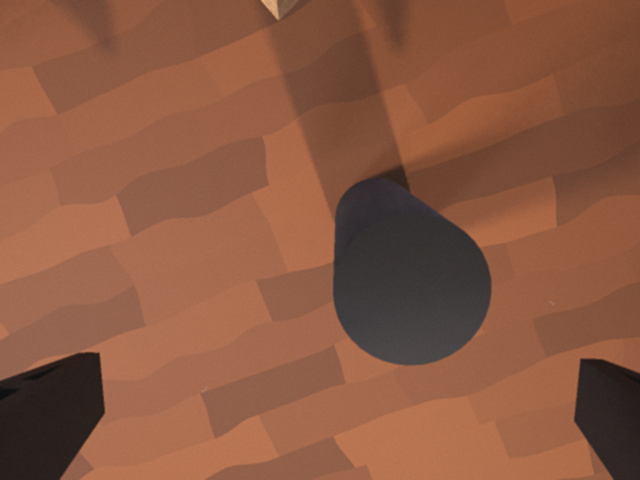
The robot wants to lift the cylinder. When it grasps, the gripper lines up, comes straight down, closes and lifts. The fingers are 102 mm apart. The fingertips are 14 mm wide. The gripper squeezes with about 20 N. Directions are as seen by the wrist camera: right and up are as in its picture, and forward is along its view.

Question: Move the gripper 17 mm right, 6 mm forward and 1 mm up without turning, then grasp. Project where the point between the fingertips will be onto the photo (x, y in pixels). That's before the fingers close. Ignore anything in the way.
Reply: [408, 372]

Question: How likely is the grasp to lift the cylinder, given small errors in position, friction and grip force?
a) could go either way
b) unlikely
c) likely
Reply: b

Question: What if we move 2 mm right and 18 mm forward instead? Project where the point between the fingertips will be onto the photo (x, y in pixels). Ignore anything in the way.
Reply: [341, 365]

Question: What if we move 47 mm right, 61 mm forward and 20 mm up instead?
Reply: [469, 273]

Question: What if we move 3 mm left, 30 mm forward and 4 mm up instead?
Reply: [323, 342]

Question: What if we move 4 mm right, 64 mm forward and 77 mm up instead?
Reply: [342, 105]

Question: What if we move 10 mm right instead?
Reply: [382, 386]

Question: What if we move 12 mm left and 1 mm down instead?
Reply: [278, 391]

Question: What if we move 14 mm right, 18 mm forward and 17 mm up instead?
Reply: [390, 299]
